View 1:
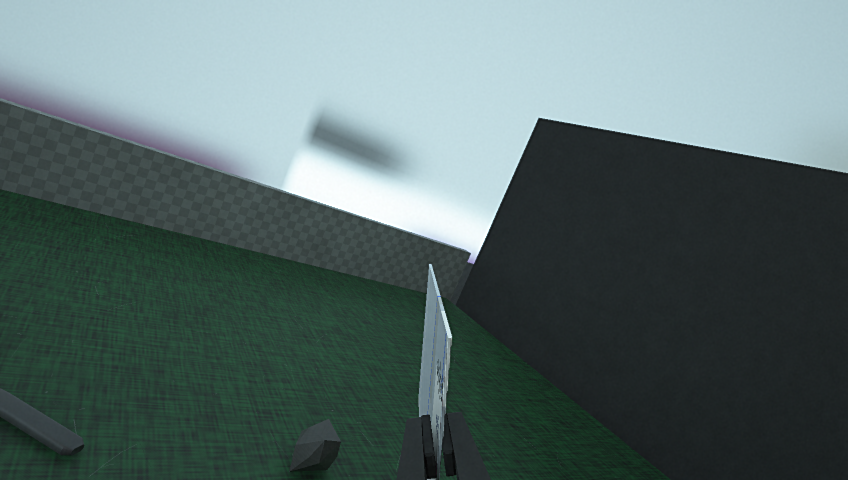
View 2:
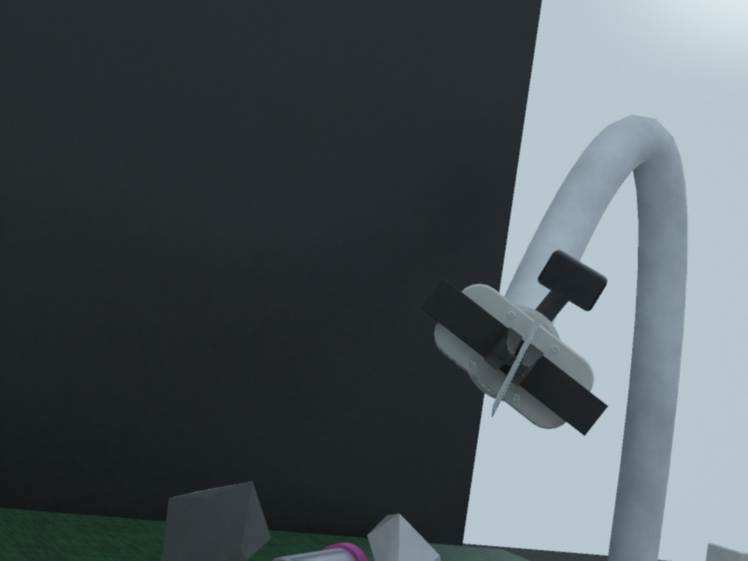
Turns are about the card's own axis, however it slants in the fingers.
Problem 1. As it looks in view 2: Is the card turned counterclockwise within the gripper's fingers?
yes
